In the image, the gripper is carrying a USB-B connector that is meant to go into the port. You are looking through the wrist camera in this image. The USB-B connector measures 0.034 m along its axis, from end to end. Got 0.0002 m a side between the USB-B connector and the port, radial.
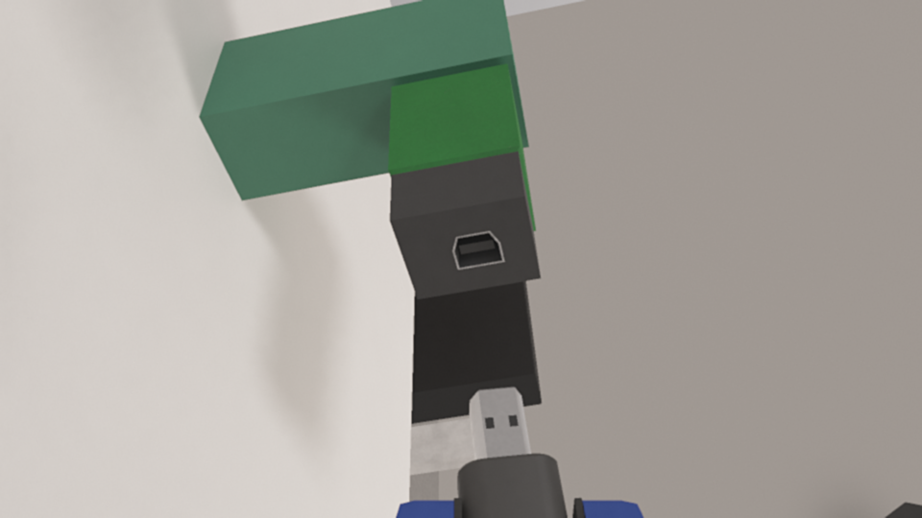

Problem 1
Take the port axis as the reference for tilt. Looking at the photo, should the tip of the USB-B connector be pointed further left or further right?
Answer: It should be pointed further right.
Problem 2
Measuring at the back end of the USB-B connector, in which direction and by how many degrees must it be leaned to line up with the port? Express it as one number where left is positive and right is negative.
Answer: +3°
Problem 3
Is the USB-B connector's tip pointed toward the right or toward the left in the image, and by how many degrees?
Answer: Toward the left, 3°
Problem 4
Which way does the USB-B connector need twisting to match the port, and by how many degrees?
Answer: Counterclockwise, 12°
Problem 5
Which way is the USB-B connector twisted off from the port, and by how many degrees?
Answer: Clockwise, 12°
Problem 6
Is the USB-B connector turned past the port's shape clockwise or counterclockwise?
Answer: clockwise
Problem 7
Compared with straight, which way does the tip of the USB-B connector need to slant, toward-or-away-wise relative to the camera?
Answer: Away from the camera
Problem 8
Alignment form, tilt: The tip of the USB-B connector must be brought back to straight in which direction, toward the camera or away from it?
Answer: The tip must be brought back 9° away from the camera.
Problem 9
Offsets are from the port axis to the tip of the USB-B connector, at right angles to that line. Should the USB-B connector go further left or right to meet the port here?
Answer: left
